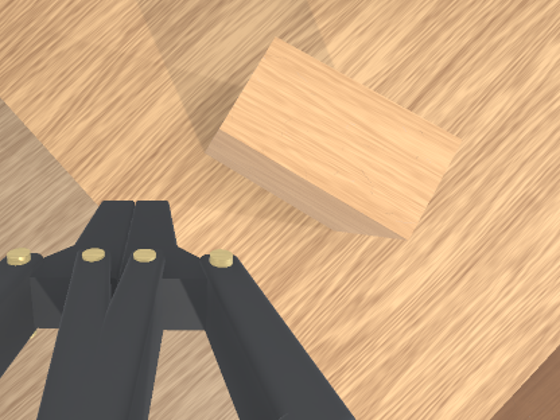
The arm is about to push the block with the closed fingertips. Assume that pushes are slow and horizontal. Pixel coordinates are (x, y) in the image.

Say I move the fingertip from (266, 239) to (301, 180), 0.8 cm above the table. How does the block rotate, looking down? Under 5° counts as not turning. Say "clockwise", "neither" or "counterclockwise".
counterclockwise
